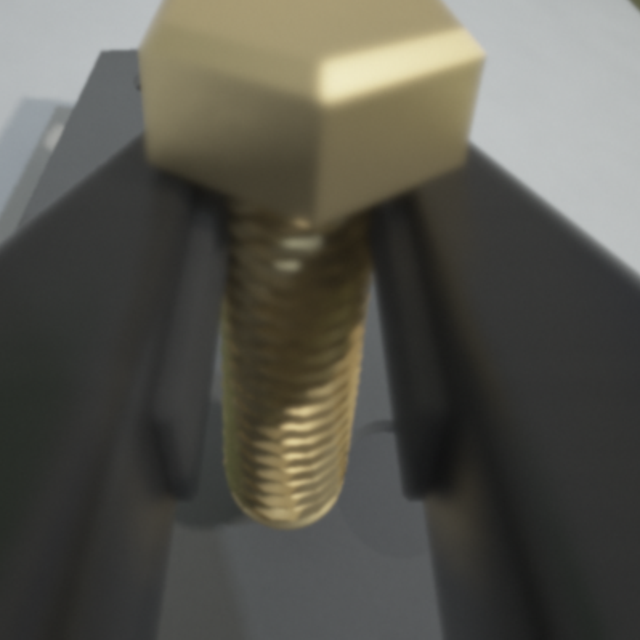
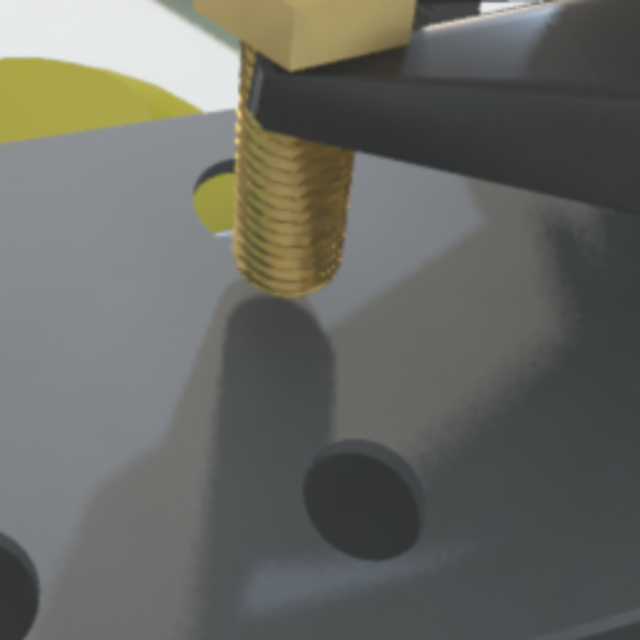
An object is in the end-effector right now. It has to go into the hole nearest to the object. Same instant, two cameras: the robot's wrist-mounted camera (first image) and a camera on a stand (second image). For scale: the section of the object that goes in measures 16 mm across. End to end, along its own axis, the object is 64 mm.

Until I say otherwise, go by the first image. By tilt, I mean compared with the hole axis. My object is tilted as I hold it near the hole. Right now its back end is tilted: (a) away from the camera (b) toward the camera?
a
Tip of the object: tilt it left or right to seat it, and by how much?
Right by 3°
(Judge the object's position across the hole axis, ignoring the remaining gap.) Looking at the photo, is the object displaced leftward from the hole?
Yes
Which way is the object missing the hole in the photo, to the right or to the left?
It's missing it to the left.
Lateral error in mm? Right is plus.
-14 mm
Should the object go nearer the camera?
No
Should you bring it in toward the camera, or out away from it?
Out away from it
